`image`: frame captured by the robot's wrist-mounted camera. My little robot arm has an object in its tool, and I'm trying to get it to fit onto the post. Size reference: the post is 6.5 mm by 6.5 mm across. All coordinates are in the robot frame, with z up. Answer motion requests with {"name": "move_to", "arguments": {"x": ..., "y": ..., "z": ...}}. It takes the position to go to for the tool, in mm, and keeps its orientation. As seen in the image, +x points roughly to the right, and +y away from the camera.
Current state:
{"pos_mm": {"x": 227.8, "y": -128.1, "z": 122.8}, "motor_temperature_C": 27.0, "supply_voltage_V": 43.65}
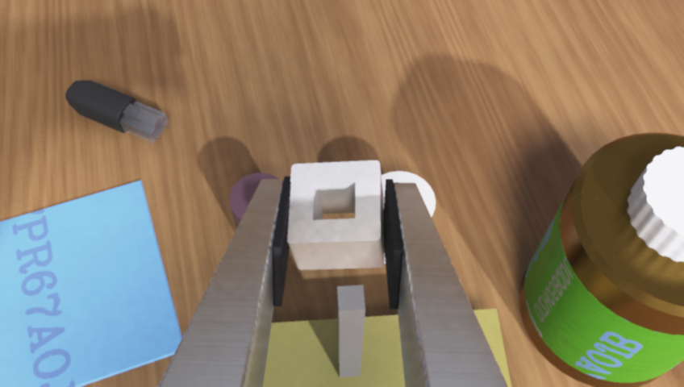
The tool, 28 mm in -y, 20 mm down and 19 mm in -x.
{"name": "move_to", "arguments": {"x": 208.8, "y": -156.1, "z": 102.8}}
